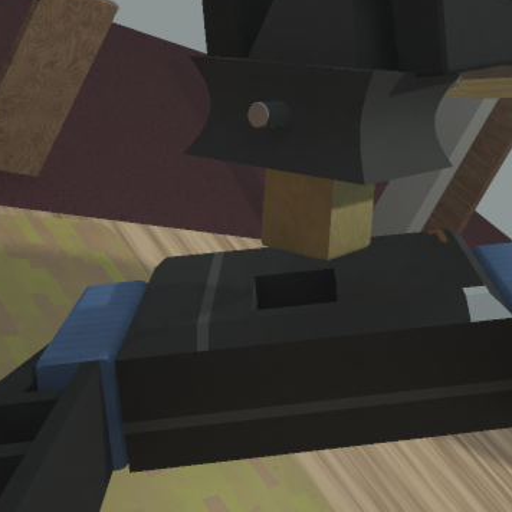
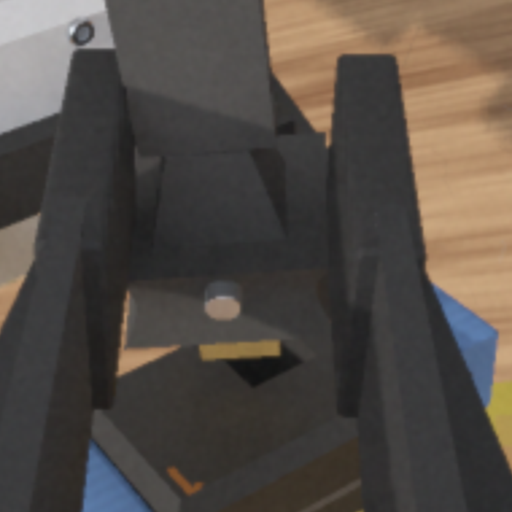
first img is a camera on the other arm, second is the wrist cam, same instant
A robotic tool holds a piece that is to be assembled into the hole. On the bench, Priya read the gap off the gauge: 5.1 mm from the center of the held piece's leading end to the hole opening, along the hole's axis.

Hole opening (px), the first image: x=294, y=288
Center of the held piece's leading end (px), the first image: x=316, y=246
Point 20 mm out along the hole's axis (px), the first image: x=280, y=130
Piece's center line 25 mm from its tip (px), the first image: x=330, y=42
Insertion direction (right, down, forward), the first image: [0.07, 0.98, 0.17]
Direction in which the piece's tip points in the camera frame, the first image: [-0.07, 1.00, 0.06]
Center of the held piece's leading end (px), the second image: x=241, y=329
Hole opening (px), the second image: x=262, y=350
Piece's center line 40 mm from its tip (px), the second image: x=200, y=82
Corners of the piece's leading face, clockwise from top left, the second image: x=206, y=304, x=277, y=299, x=278, y=355, x=204, y=359
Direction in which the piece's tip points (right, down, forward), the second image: [0.15, 0.69, 0.71]
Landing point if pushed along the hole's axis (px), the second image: x=242, y=360
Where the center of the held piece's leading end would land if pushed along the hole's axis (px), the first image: x=319, y=285
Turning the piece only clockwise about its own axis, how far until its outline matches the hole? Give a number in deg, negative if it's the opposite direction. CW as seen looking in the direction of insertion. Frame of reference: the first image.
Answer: -35.9
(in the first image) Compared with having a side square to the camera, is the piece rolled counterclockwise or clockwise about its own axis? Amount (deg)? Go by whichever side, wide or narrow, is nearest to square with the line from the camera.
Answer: Clockwise, 32.8°
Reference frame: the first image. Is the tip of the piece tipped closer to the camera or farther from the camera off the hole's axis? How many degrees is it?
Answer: Closer, 5.8°
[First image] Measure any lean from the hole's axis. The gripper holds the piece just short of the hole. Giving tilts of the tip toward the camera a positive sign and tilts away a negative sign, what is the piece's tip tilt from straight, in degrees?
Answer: +5.8°
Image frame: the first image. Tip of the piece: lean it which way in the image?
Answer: Right
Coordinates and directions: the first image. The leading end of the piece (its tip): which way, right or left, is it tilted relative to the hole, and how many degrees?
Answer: Left, 8.9°
